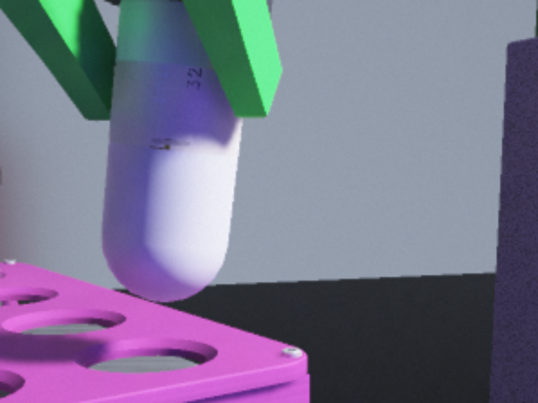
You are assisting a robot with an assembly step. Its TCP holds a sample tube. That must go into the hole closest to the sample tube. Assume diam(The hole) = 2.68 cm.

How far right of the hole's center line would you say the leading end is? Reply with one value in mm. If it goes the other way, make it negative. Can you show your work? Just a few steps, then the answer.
Leading end at (158, 299), hole at (145, 354)
Gap along the axis ≈ 12.3 mm
Pushed straight in, it lands at (160, 357)
Its miss has a component of 15.0 px right
Scale that way ≈ 4.76 px/mm
Offset = 15.0 / 4.76 = 3.2 mm
So: 3.2
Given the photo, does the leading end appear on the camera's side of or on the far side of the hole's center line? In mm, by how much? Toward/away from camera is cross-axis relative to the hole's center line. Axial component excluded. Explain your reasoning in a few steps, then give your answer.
Leading end at (158, 299), hole at (145, 354)
Gap along the axis ≈ 12.3 mm
Pushed straight in, it lands at (160, 357)
Its miss has a component of 3.5 px towards the camera
Scale that way ≈ 1.13 px/mm
Offset = 3.5 / 1.13 = 3.1 mm
So: camera's side, 3.1 mm
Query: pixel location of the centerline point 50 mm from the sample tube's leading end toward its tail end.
(183, 46)
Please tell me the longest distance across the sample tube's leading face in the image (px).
25 px
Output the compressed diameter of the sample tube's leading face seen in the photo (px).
4 px
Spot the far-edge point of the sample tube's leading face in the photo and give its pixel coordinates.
(158, 297)
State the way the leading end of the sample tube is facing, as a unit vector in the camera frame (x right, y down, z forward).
[-0.11, 0.97, 0.24]
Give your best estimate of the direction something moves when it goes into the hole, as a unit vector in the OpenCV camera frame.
[0.02, 0.97, 0.25]
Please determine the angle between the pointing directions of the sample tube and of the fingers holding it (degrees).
50°
